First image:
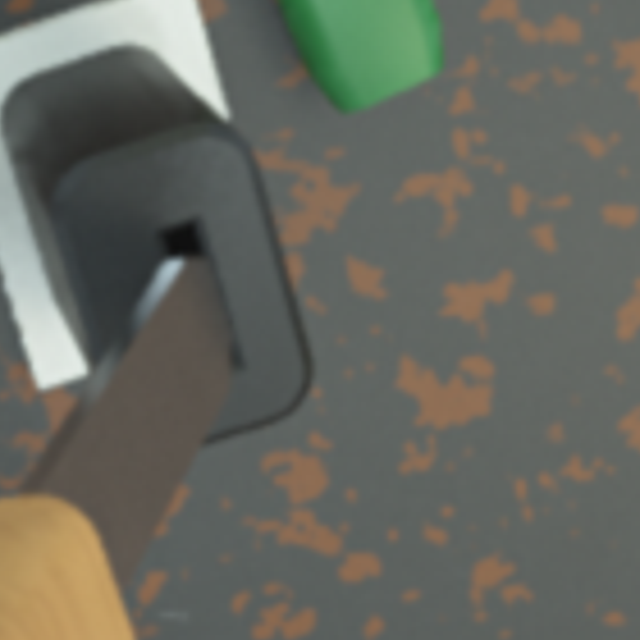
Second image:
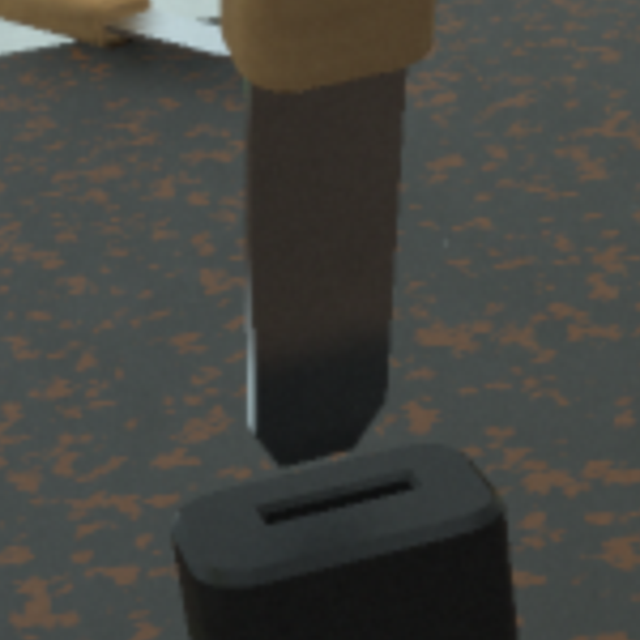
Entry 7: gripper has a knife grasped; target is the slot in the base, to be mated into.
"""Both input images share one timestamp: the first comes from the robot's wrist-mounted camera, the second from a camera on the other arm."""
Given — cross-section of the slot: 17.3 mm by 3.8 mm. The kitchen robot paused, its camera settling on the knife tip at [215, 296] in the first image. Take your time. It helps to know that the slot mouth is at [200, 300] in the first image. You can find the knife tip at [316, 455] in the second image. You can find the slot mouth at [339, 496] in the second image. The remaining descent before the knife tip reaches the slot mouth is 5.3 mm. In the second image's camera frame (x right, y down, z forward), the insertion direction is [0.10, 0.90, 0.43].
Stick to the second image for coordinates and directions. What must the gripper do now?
Swing the knife's tail end 6.1 degrees left and 25.6 degrees to the far side, pivoting on its tip. Shift the knife 2.0 mm right and 0.6 mm to the near side. Then guide it straight in.
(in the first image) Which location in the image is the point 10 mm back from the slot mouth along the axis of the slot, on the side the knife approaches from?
[219, 327]
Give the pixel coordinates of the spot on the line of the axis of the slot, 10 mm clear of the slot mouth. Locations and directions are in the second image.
[328, 418]
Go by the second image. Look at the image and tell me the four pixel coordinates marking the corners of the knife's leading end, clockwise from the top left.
[277, 461], [350, 442], [354, 449], [280, 468]
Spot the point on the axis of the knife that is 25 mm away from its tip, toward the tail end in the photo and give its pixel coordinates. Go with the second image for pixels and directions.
[319, 307]
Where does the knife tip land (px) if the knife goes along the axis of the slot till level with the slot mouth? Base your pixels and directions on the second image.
[321, 496]
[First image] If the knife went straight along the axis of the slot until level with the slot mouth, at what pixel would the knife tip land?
[205, 282]
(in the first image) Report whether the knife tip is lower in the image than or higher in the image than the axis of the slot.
higher
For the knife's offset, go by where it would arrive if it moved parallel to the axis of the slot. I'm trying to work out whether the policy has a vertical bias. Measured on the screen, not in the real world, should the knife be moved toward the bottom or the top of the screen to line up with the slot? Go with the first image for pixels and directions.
Bottom
